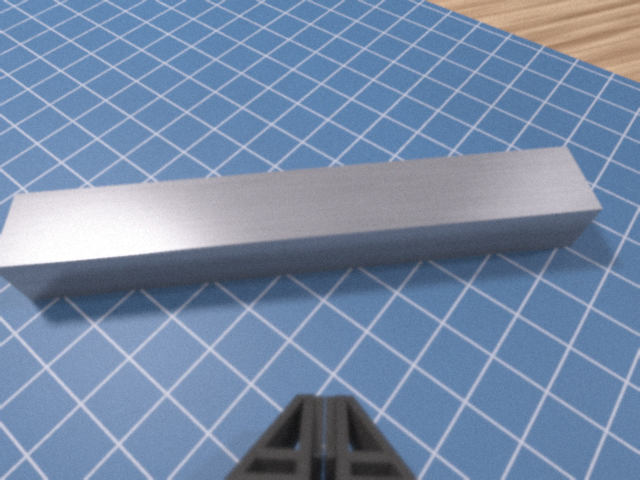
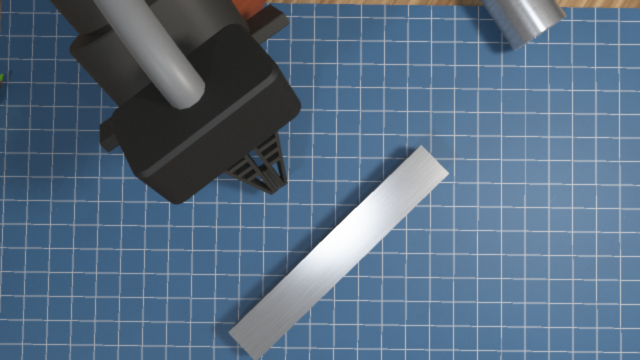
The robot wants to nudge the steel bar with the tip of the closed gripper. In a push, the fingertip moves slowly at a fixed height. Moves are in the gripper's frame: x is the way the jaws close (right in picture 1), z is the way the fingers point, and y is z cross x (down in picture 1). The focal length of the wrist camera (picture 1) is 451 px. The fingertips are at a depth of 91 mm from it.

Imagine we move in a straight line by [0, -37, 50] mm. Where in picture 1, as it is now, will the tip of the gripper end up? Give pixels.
[329, 175]

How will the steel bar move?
It slides, and turns counterclockwise by about 10° (seen from above).

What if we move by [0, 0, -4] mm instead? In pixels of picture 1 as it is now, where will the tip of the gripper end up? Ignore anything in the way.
[324, 424]

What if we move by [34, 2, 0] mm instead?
[494, 425]

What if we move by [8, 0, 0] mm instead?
[362, 412]

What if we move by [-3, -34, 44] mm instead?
[317, 192]
